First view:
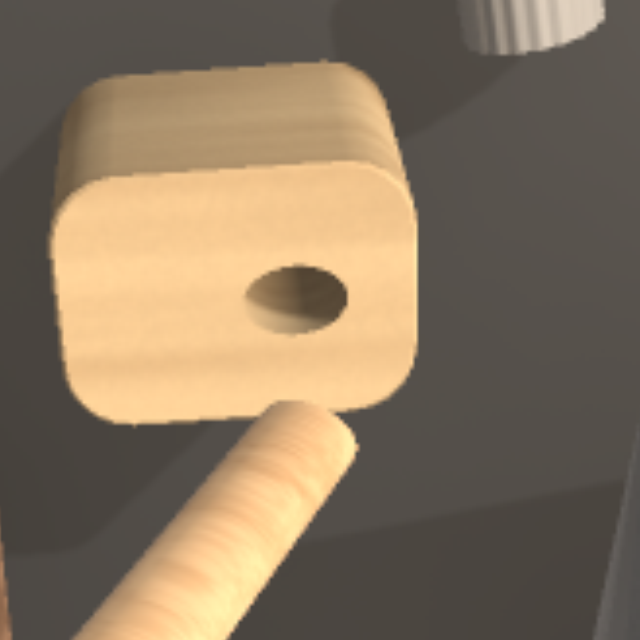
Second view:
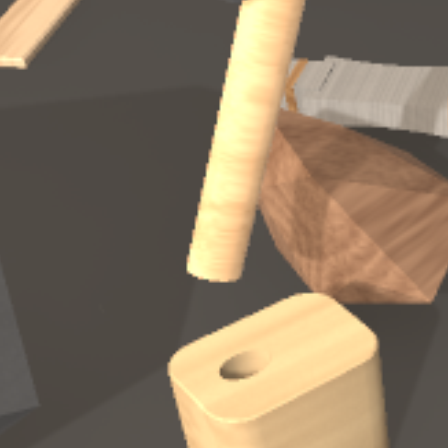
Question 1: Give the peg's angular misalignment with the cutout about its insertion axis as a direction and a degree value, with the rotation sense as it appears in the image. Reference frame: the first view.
clockwise 18 deg

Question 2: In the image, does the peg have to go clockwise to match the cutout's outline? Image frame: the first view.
No.

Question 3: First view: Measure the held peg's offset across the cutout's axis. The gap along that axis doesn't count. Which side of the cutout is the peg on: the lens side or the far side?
the far side

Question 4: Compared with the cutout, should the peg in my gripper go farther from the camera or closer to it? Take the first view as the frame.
It should go closer to the camera.

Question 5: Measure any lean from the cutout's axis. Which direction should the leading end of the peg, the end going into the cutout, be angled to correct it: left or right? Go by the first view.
left

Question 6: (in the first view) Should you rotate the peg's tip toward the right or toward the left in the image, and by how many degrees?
Toward the left, 21°

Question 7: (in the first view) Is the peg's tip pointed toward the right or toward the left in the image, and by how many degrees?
Toward the right, 21°

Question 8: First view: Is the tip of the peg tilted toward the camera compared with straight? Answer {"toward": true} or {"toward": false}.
{"toward": false}
